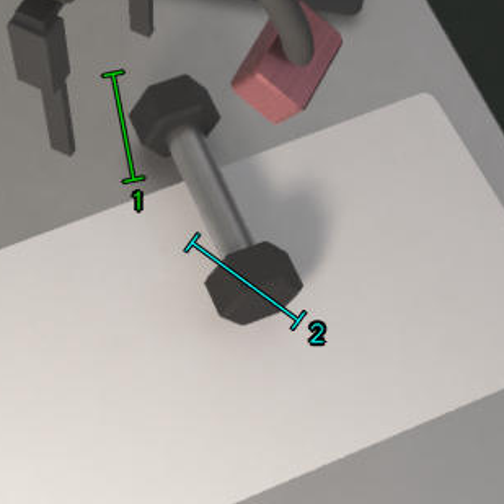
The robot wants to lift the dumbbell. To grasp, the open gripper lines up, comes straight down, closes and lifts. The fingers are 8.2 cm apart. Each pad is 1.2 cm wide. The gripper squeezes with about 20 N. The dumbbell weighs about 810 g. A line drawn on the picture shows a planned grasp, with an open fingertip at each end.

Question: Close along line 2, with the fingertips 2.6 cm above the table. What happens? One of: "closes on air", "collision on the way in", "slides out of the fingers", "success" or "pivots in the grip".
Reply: pivots in the grip
